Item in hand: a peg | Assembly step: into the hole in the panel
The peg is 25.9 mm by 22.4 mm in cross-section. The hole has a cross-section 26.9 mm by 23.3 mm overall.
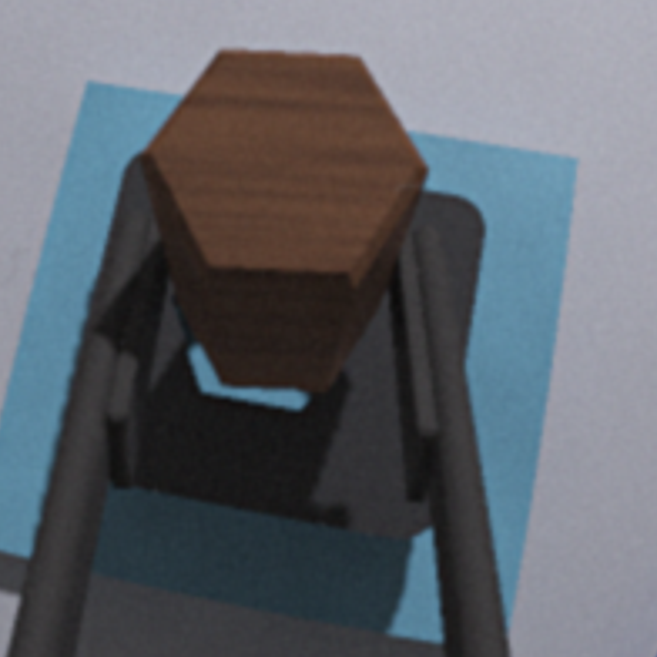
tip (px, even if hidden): [277, 305]
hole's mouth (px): [266, 315]
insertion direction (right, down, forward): [0.06, 0.33, 0.94]
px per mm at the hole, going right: 7.4
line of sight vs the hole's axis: 13 degrees
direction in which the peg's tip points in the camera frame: [-0.02, 0.38, 0.92]
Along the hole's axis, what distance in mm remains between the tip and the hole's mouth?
Hard to tell when looking along the axis: roughly 0 to 10 mm. A side view would help.
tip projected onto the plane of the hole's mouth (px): [281, 318]
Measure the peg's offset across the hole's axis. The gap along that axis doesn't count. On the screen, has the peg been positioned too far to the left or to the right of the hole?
It has been positioned too far to the right.
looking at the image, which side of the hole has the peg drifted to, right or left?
right
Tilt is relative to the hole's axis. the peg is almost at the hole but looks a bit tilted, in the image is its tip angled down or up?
its tip is angled down.
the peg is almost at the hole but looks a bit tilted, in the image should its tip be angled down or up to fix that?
its tip should be angled up.
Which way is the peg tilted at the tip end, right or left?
Left
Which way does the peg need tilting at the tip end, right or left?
Right
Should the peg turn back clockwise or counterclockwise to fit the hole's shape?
clockwise
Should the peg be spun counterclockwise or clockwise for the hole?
Clockwise
